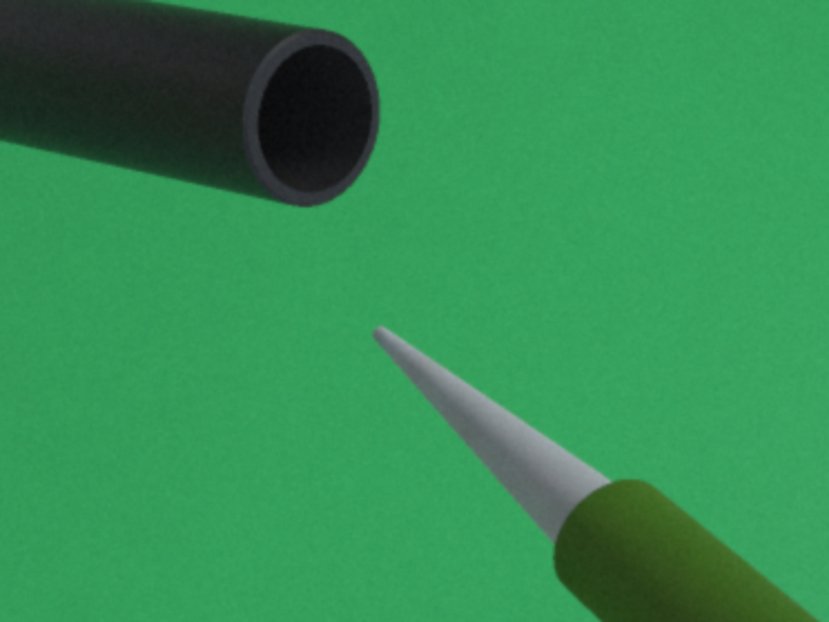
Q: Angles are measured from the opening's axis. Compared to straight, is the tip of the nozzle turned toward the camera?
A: No
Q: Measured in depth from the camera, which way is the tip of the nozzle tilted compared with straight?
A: Away from the camera
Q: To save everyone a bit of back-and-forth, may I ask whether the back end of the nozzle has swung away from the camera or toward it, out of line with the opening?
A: Toward
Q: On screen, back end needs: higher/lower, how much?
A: Higher, 14°
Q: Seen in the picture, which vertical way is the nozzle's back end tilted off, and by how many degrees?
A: Down, 14°
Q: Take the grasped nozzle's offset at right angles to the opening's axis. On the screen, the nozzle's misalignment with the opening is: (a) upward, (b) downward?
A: (b) downward
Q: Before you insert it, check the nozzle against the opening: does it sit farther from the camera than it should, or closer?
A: Farther
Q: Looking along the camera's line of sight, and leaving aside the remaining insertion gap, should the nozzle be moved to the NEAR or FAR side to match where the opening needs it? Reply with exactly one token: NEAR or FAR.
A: NEAR
